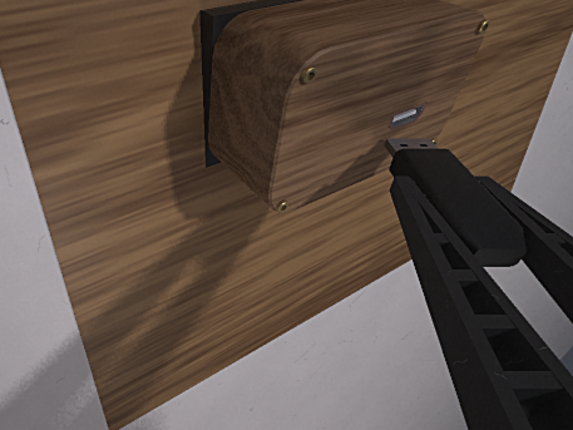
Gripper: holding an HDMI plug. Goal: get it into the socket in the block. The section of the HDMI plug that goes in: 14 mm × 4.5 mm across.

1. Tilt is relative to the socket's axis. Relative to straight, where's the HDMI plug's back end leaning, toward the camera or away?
It's leaning toward the camera.
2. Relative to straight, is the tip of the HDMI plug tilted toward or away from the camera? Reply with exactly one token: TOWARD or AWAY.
AWAY
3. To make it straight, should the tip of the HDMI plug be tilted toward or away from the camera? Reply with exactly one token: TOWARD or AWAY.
TOWARD
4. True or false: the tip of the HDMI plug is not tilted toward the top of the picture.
False
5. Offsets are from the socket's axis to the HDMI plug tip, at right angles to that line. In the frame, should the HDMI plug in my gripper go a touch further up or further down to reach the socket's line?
up
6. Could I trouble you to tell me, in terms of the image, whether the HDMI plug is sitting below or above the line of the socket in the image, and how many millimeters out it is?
Below, 7.5 mm
